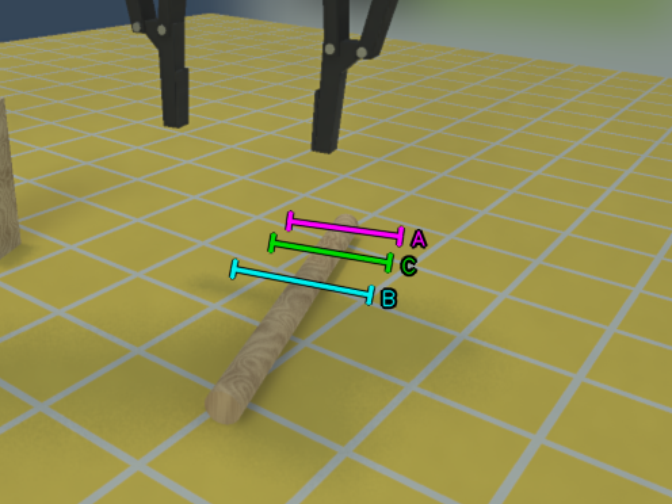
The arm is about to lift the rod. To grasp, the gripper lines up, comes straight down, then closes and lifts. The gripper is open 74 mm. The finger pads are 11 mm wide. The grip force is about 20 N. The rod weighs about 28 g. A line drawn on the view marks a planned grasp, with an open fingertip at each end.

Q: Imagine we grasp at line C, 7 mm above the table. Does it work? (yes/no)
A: yes
